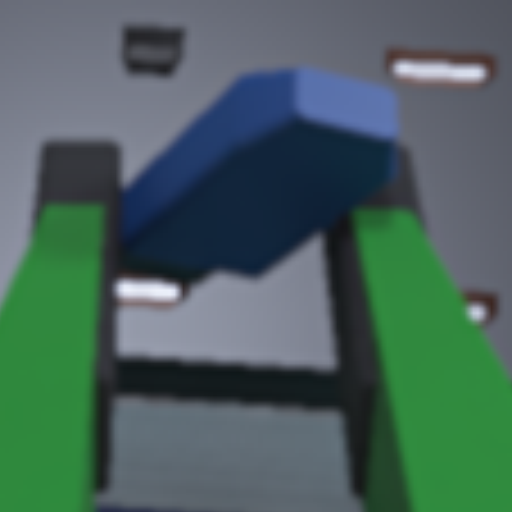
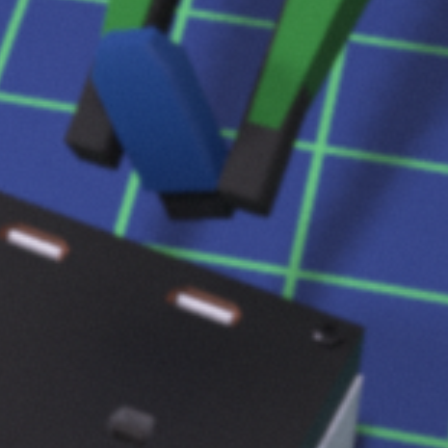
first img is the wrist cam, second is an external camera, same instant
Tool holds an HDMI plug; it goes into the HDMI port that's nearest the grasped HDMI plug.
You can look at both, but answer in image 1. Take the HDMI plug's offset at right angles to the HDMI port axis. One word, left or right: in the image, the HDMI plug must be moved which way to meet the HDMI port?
left
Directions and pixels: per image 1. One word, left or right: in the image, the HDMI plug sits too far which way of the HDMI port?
right
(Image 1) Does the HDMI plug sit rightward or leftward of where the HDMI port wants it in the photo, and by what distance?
Rightward, 3.1 mm
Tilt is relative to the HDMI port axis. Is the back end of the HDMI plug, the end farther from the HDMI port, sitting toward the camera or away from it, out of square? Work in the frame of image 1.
Toward the camera
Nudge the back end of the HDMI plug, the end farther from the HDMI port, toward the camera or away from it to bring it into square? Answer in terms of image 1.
Away from it
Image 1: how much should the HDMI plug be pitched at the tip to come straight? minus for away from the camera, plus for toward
+2.4°
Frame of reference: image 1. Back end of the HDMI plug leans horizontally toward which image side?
Right
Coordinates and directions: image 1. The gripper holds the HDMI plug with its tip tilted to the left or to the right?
The tip is tilted to the left.
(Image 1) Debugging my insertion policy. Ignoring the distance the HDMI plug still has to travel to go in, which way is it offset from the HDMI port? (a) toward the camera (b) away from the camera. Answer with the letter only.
a
